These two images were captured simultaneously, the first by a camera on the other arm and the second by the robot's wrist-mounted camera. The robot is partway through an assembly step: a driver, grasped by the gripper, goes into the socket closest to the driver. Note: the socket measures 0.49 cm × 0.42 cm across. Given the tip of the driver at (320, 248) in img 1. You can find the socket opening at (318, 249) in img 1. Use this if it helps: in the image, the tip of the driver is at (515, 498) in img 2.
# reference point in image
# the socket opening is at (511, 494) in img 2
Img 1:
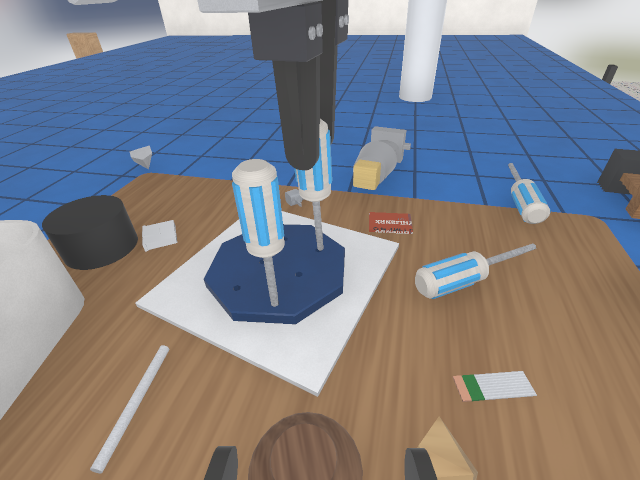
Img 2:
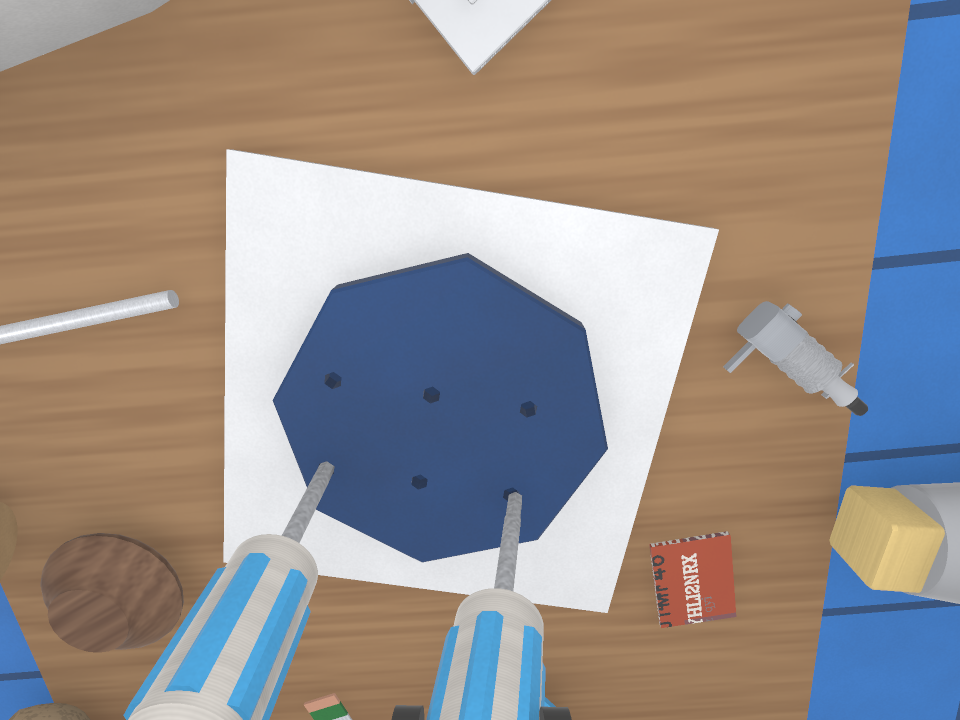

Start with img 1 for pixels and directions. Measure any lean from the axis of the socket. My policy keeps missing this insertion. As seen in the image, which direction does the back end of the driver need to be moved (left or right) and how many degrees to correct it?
Right, 2 degrees
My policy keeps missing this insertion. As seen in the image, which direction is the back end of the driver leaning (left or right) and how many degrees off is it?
Left, 2 degrees
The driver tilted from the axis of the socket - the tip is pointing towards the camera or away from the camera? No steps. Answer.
Away
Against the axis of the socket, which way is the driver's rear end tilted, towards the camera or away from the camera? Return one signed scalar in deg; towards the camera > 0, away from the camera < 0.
+7
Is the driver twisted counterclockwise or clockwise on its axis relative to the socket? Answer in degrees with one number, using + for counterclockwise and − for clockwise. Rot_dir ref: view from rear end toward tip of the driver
+9
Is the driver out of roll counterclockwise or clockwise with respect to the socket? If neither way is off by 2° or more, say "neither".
Counterclockwise
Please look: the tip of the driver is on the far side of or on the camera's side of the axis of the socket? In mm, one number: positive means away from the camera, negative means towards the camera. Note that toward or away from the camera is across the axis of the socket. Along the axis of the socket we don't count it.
+0.9
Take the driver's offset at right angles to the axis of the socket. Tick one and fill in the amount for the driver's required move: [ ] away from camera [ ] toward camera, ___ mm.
Toward camera, 0.9 mm
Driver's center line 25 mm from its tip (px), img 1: (317, 219)
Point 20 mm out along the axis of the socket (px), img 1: (317, 224)
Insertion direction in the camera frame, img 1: [0.03, 0.79, 0.61]
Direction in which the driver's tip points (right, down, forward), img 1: [0.07, 0.72, 0.69]
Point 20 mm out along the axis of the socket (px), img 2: (514, 540)
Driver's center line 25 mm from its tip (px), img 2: (507, 557)
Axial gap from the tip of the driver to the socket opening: 0.3 mm
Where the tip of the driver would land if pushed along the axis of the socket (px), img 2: (515, 497)
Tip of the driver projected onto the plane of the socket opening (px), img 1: (320, 249)
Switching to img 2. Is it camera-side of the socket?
No.
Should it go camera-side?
Yes.
